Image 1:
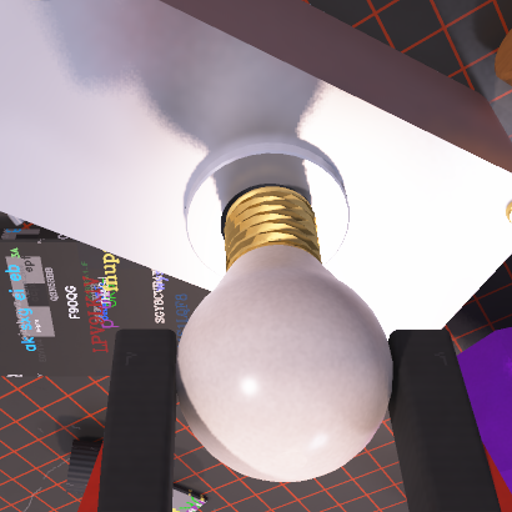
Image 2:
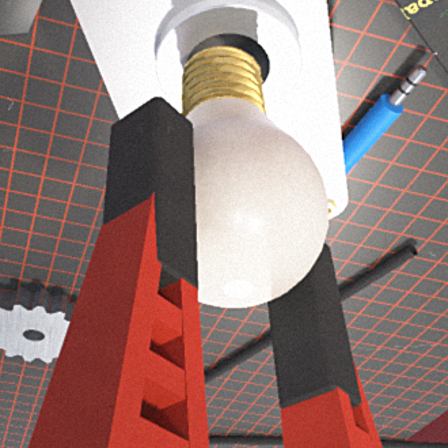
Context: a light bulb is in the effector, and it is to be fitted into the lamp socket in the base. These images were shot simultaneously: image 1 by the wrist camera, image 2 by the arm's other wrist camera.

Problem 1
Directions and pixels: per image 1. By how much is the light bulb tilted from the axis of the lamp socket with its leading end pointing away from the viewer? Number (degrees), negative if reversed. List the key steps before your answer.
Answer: Leading end at x=269, y=221
50 mm back along its center line: x=288, y=444
If it were straight, that would be at x=290, y=431
The difference has a component of 12.5 px away from the viewer
At about 4.69 px/mm, that's 12.5 / 4.69 = 2.7 mm
Its back end leans asin(2.7 / 50) = 3° that way, so its leading end points toward the viewer
So: -3

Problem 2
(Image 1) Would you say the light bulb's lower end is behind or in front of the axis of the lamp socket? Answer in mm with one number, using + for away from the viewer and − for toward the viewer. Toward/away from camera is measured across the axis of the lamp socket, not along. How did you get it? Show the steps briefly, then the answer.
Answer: Image 1: leading end at x=269, y=221, lamp socket at x=267, y=224
Image 2: leading end at x=220, y=77, lamp socket at x=228, y=68
Let g be the gap along the axis, d the offset away from image 1's camera, and s the offset to the right in image 1
s ≈ 0.5 mm
In image 1 it looks -0.4 mm out along the axis: 0.57 g + 0.82 d = -0.4
In image 2 it looks 1.9 mm out along the axis: 0.63 g - 0.54 d - 0.57 s = 1.9
Solving: g = 1.9 mm, d = -1.8 mm
So: -1.8

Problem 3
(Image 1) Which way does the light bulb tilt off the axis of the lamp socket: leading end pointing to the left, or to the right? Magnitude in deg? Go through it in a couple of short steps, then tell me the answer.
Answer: Leading end at x=269, y=221
50 mm back along its center line: x=288, y=444
If it were straight, that would be at x=290, y=431
The difference has a component of 3.5 px to the left
At about 7.31 px/mm, that's 3.5 / 7.31 = 0.5 mm
Its back end leans asin(0.5 / 50) = 1° that way, so its leading end points to the right
So: 1° right

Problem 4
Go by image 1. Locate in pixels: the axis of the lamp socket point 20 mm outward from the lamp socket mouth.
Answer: x=273, y=292

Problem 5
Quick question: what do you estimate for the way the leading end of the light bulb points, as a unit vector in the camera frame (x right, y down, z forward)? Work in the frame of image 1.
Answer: [0.00, -0.71, 0.71]

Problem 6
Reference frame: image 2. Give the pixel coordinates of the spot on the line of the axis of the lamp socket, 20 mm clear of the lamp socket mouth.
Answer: x=229, y=135

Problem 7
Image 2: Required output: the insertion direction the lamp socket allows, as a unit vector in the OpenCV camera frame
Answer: [0.04, -0.73, 0.68]

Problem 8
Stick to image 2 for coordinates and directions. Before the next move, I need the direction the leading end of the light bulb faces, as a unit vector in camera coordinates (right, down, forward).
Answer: [0.00, -0.71, 0.71]

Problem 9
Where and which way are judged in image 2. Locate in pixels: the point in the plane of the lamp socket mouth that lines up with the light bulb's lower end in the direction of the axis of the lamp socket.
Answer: x=220, y=71

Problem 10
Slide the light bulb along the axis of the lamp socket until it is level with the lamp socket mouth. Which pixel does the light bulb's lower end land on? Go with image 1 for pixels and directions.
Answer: x=269, y=216
